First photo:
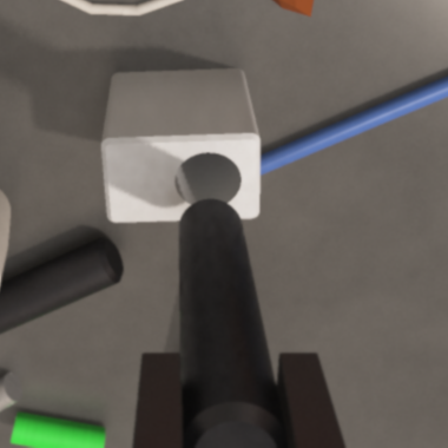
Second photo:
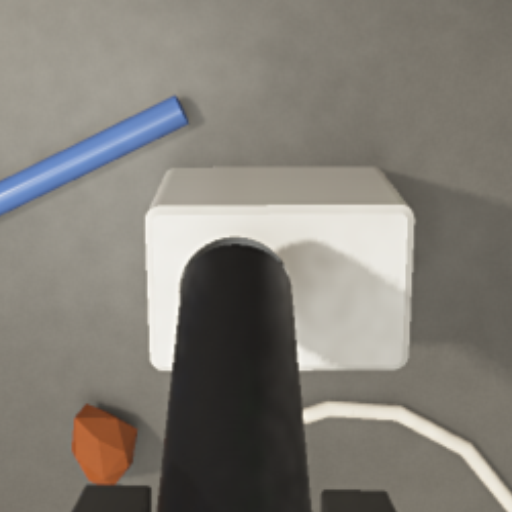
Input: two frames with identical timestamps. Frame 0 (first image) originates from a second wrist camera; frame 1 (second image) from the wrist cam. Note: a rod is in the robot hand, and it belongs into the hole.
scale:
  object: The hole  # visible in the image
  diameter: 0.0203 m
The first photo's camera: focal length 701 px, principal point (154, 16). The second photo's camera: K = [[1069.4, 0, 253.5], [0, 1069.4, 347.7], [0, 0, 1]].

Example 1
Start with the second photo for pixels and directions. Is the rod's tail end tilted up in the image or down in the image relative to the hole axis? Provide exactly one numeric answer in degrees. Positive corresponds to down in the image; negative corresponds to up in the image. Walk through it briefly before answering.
Tip at (236, 289)
50 mm back along its center line: (234, 472)
If it were straight, that would be at (232, 398)
The difference has a component of 78.2 px down in the image
At about 7.56 px/mm, that's 78.2 / 7.56 = 10.3 mm
Its tail end leans asin(10.3 / 50) = 12° that way, so its tip points up in the image
So: 12
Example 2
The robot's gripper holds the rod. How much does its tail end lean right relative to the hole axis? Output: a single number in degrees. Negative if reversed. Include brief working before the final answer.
Tip at (236, 289)
50 mm back along its center line: (234, 472)
If it were straight, that would be at (232, 398)
The difference has a component of 2.1 px right
At about 8.19 px/mm, that's 2.1 / 8.19 = 0.3 mm
Its tail end leans asin(0.3 / 50) = 0° that way
So: 0
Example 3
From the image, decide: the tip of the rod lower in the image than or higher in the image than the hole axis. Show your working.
Tip at (236, 289), hole at (235, 292)
Gap along the axis ≈ 15.2 mm
Pushed straight in, it lands at (237, 267)
Its miss has a component of 25.1 px up in the image
Scale that way ≈ 5.43 px/mm
Offset = 25.1 / 5.43 = 4.6 mm
So: higher
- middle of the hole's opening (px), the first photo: (208, 180)
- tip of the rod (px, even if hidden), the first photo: (210, 225)
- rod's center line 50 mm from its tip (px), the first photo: (222, 332)
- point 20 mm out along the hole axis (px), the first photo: (212, 223)
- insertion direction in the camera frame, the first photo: [0.01, -0.37, 0.93]
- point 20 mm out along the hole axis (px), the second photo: (233, 324)
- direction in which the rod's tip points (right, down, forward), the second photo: [-0.01, -0.50, 0.86]
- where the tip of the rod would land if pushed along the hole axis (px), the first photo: (207, 193)
